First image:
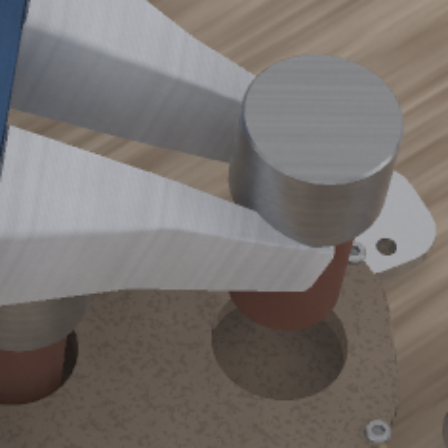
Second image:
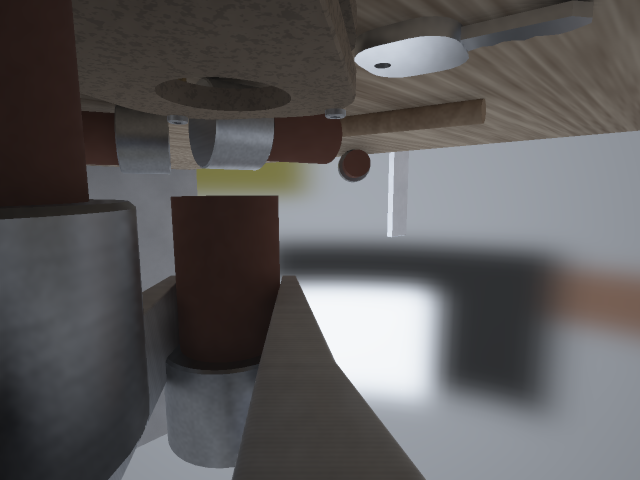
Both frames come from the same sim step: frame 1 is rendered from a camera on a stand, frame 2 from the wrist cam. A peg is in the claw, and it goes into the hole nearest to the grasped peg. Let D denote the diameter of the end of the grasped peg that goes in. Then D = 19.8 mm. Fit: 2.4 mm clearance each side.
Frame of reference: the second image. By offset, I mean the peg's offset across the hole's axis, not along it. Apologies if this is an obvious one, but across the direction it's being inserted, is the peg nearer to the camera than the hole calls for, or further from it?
nearer
